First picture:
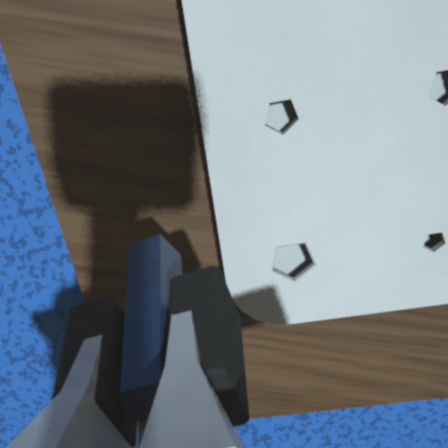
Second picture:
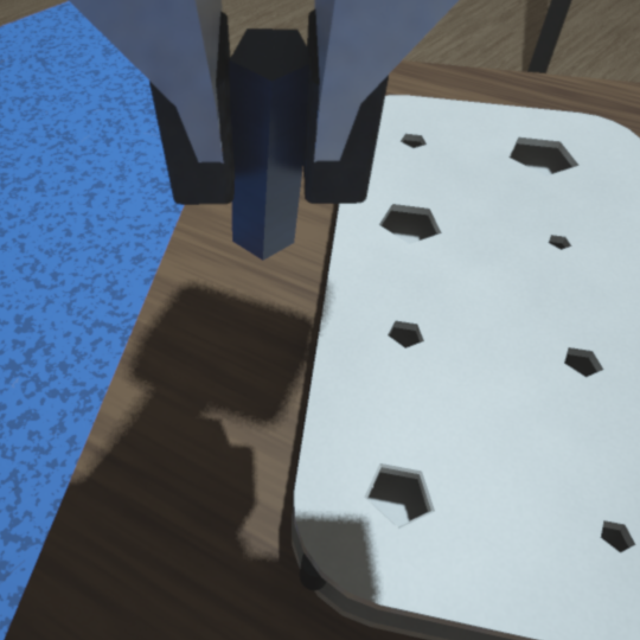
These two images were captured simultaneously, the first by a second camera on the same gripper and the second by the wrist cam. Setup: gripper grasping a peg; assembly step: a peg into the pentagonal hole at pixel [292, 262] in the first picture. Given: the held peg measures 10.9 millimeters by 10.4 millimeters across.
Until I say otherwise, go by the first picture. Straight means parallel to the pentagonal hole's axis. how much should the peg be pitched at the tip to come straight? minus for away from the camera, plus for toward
-10°
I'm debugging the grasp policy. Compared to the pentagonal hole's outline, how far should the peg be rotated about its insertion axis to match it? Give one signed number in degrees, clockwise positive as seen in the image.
10°
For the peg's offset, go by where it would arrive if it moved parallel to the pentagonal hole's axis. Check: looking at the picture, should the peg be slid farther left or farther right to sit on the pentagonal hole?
Farther right
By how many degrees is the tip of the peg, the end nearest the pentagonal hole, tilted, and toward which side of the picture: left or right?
3° to the left
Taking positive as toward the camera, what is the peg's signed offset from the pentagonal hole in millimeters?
+22.1 mm
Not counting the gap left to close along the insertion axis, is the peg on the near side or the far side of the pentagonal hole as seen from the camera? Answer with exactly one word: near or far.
near
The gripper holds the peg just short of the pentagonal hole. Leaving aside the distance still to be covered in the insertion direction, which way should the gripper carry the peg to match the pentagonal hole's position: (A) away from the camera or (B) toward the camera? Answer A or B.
A
